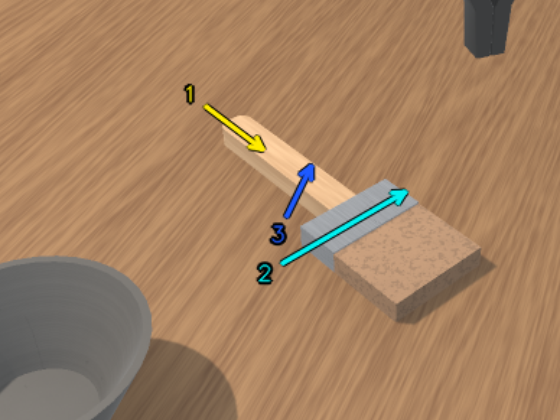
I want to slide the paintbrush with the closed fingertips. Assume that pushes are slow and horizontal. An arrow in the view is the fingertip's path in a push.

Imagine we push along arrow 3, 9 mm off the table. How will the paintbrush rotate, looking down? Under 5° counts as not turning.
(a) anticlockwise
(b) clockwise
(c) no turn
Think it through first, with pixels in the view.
The push goes from [286, 216] to [311, 166].
In the view, it goes mostly up.
The center of mass is at [350, 216].
The push's line passes left of the center of mass.
Pushing up, left of the center of mass, turns it clockwise.
Answer: b
